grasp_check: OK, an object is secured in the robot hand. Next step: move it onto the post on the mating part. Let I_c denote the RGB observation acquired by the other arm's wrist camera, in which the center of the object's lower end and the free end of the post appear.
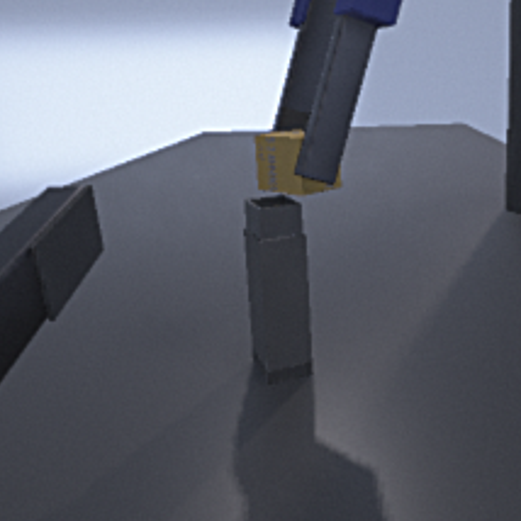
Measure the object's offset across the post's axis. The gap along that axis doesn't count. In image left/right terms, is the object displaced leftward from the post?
No
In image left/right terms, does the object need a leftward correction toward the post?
Yes
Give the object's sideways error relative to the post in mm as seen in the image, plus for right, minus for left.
+13.2 mm
